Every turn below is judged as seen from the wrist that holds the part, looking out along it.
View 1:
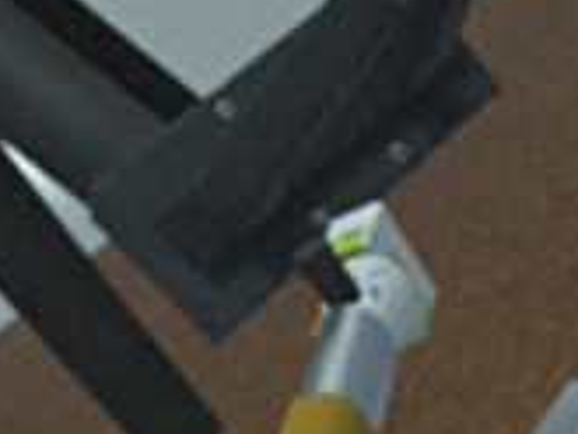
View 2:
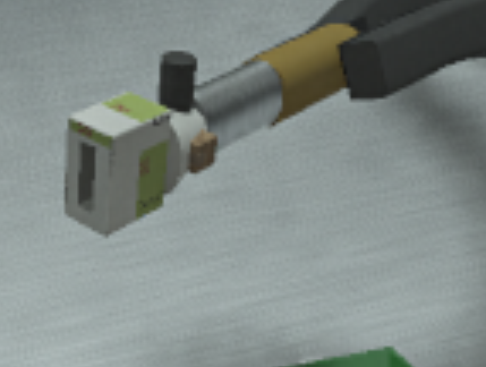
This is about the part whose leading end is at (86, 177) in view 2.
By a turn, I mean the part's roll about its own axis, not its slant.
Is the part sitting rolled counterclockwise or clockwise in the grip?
counterclockwise
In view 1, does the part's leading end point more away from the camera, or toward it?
away
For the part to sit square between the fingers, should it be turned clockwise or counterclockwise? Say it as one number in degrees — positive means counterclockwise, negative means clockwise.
-24.2
